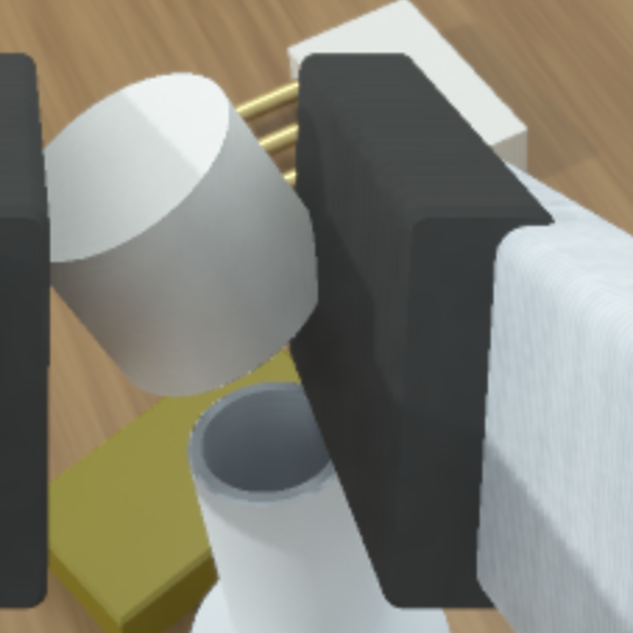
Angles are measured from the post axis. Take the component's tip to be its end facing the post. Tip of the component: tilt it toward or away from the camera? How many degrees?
Away, 3°
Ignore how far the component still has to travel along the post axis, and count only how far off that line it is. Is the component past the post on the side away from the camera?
Yes
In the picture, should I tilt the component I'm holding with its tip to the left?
Yes
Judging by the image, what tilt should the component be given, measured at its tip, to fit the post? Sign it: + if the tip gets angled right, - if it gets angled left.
-20°
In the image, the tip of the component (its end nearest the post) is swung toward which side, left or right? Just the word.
right
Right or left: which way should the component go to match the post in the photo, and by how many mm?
Right, 1.1 mm
